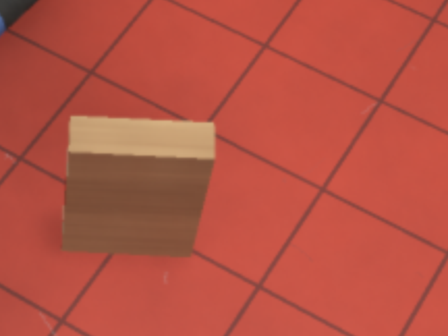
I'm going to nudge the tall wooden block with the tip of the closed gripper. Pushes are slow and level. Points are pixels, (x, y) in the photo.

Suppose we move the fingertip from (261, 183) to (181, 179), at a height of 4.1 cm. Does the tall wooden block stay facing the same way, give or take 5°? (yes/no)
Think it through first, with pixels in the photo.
In the photo, it goes mostly left.
The center of mass is at (133, 190). Projected to the push's height, it's at (135, 177).
The push's line passes through the center of mass.
Pushing left, through the center of mass, slides it with almost no turn.
Answer: yes
